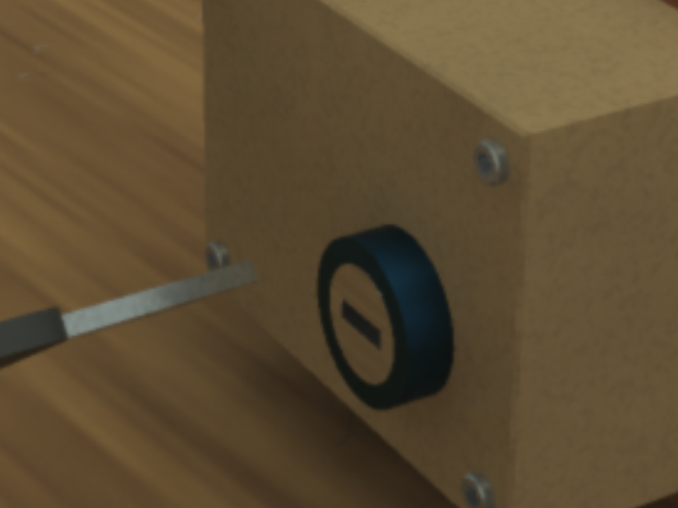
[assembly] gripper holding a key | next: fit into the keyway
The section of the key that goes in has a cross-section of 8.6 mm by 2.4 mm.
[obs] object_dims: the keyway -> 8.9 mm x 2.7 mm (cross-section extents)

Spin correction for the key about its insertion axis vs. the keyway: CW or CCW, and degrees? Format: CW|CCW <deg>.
CW 37
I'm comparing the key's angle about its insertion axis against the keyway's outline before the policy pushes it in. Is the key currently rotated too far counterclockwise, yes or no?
Yes.
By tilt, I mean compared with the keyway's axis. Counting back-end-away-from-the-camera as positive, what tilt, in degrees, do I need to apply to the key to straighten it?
13 degrees
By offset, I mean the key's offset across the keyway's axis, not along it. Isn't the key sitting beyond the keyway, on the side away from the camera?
Yes
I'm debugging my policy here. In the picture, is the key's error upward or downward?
Upward
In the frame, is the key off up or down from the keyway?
up
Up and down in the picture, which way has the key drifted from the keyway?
Up
